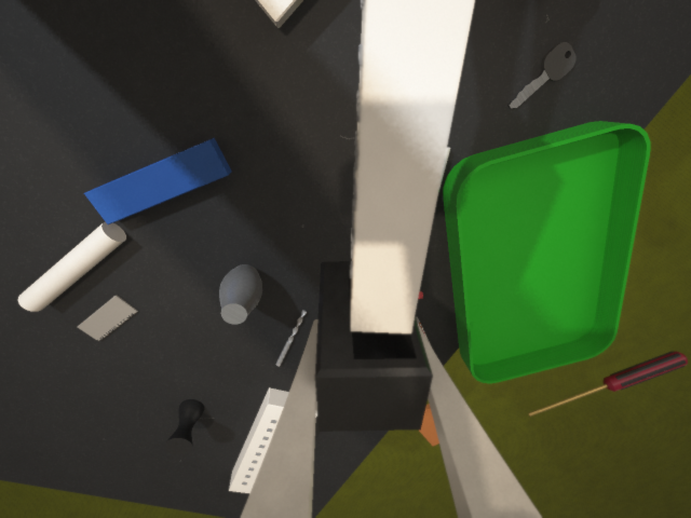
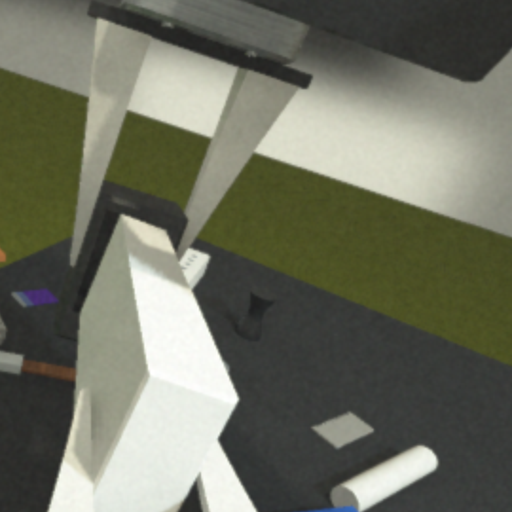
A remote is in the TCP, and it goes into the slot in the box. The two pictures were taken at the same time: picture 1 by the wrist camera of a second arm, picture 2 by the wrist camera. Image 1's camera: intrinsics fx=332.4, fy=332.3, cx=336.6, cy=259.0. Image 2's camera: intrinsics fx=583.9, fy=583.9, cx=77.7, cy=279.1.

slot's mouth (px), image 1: (377, 311)
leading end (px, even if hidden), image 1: (376, 288)
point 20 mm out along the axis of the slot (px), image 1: (380, 273)
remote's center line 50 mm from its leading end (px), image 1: (389, 159)
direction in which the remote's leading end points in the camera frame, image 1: [-0.01, 0.83, 0.55]
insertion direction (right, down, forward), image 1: [0.01, 0.83, 0.55]
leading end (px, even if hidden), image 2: (121, 272)
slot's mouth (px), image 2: (112, 269)
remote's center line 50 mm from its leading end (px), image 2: (127, 320)
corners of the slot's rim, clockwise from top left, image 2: (106, 209), (155, 224), (118, 324), (72, 311)
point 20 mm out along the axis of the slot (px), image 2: (115, 284)
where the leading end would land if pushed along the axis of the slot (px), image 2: (119, 260)
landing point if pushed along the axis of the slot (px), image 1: (374, 318)

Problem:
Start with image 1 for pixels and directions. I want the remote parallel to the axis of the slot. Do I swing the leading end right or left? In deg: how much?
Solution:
right, 1°

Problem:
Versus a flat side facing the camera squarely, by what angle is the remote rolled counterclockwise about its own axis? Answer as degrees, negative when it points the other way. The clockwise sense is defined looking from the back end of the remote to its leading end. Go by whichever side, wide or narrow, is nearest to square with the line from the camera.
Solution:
7

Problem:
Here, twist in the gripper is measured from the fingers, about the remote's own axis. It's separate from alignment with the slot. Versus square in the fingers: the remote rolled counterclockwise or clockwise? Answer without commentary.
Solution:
clockwise

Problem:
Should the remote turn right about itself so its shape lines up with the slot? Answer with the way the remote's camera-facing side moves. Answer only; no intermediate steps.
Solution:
yes

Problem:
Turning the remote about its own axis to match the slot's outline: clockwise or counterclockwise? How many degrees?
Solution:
counterclockwise, 3°

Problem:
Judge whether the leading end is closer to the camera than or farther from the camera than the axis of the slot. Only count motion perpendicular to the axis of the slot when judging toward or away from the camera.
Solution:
closer

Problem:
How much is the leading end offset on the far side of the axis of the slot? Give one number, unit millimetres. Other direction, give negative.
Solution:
-4.7

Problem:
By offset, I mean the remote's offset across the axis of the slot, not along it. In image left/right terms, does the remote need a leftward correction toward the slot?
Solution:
No

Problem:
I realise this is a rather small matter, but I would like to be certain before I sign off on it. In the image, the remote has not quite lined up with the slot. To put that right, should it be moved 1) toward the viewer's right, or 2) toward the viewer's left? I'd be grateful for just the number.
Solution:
1

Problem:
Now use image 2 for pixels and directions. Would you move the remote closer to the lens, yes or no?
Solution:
No

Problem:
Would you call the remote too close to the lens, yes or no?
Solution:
Yes

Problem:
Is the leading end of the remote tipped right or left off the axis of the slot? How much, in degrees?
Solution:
right, 1°

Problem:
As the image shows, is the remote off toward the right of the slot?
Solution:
Yes

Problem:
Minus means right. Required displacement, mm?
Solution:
3.6 mm
